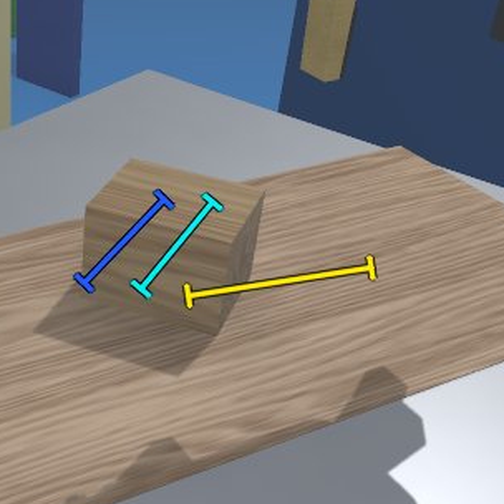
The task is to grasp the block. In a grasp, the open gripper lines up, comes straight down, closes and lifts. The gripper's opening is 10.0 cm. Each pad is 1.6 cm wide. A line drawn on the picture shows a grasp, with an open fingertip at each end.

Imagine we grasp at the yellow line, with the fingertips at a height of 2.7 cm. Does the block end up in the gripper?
No
